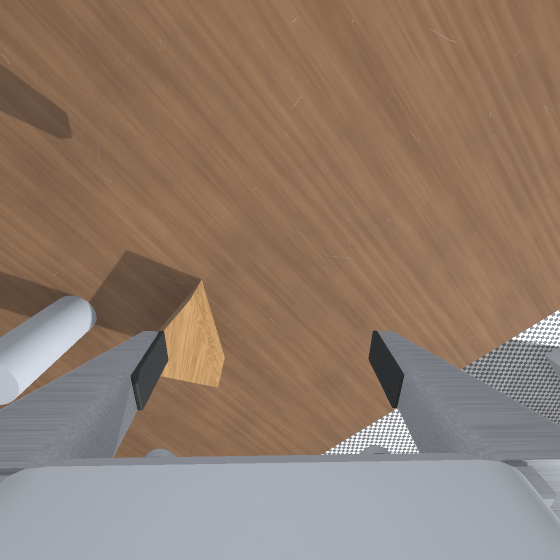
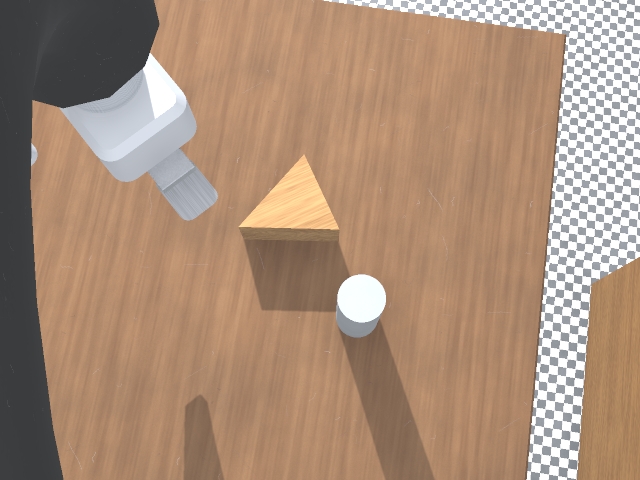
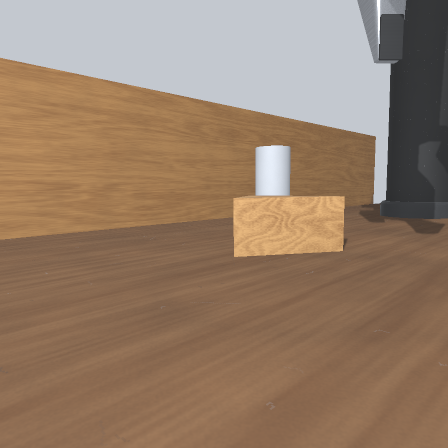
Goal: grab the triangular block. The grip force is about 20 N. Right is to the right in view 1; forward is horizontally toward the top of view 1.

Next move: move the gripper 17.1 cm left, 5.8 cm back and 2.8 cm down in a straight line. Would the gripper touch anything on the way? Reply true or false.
false
